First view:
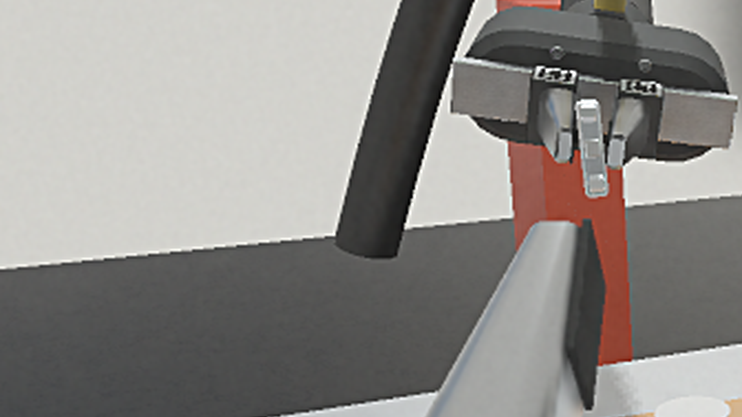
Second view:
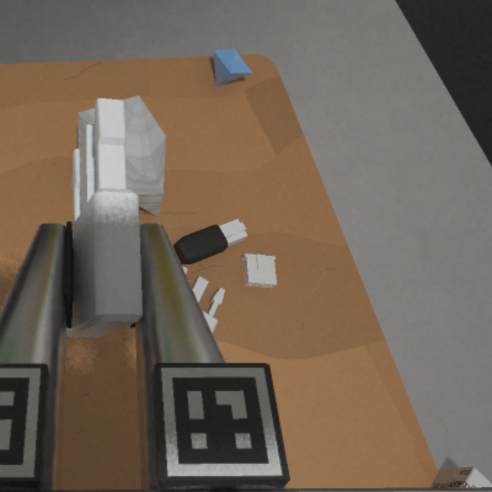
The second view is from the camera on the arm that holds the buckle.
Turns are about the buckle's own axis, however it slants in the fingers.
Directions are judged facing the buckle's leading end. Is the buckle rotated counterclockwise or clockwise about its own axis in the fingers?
counterclockwise

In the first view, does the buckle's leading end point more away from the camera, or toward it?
toward

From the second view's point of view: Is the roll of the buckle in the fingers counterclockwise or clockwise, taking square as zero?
clockwise

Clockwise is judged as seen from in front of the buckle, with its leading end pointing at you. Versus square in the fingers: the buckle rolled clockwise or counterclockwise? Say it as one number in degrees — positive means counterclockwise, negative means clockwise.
13
